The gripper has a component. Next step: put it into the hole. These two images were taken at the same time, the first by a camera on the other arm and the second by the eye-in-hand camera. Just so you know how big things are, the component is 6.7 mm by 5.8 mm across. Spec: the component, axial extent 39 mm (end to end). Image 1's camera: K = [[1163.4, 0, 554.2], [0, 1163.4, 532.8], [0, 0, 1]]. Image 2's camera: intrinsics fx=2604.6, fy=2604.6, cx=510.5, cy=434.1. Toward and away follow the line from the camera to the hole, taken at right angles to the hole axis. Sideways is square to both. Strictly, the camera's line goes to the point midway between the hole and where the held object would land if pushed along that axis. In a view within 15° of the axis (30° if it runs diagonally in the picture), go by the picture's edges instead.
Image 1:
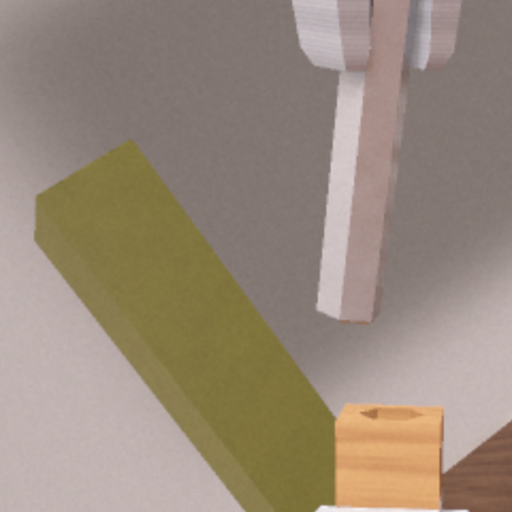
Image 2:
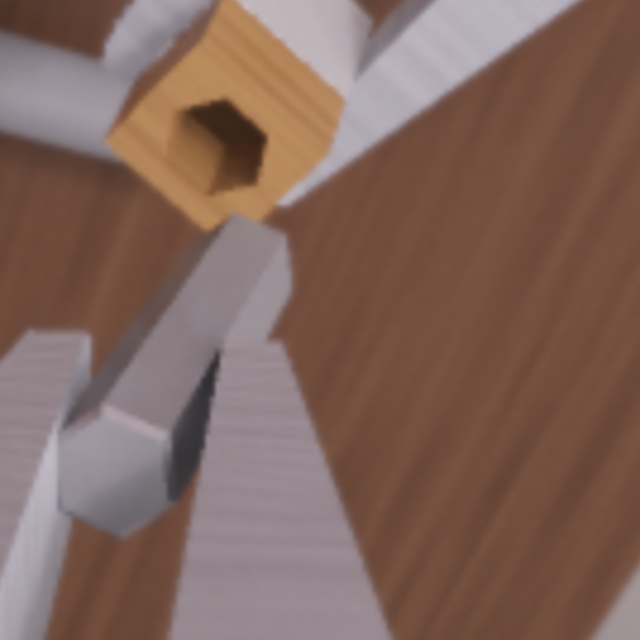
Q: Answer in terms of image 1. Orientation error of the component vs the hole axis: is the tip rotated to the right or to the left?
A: left
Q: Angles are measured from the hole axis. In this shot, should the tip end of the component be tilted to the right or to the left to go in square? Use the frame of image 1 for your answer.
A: It should be tilted to the right.
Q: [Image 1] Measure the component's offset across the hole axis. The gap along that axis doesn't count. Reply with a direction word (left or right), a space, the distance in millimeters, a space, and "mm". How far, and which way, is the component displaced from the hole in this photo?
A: left 4.5 mm
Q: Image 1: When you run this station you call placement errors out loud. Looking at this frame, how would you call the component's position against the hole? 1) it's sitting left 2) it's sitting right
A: 1
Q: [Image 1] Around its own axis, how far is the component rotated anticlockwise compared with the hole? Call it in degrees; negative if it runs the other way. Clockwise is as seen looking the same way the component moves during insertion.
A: 20
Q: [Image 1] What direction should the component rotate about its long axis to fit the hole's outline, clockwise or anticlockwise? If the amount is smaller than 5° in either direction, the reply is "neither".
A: clockwise
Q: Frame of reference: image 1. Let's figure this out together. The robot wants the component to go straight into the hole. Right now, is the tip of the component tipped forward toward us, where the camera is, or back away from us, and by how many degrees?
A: Back away from us, 10 degrees.
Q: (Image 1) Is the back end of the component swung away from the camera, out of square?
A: No
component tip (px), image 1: (348, 315)
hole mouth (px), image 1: (391, 414)
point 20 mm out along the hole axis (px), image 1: (392, 218)
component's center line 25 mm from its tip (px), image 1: (376, 58)
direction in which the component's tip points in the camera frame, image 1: [-0.18, 0.89, 0.43]
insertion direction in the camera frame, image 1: [-0.04, 0.95, 0.29]
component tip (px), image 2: (242, 264)
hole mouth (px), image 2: (215, 147)
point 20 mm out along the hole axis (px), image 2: (156, 288)
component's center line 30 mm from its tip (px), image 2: (149, 414)
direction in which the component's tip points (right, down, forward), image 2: [0.06, -0.31, 0.95]
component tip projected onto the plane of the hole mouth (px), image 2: (268, 194)
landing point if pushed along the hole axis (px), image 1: (349, 412)
